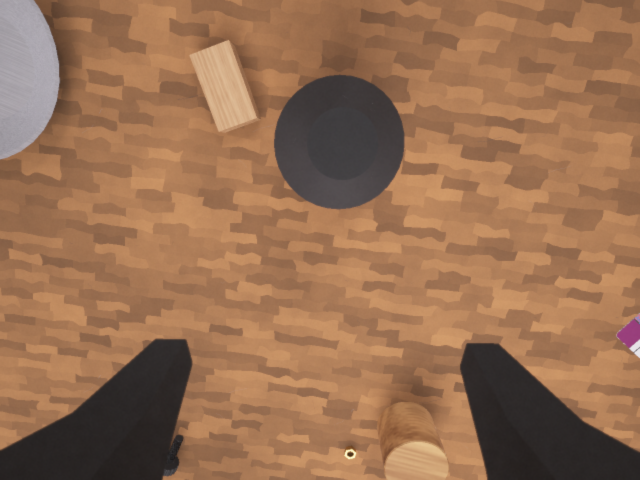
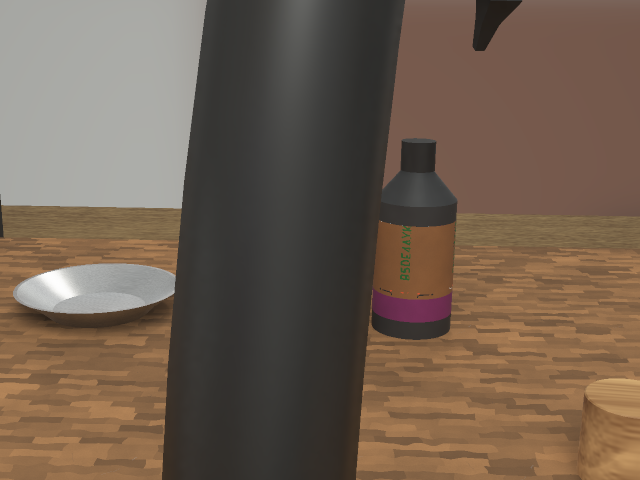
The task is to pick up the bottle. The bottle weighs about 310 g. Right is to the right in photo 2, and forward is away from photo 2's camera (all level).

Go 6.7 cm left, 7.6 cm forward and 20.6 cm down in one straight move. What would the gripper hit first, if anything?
The bottle
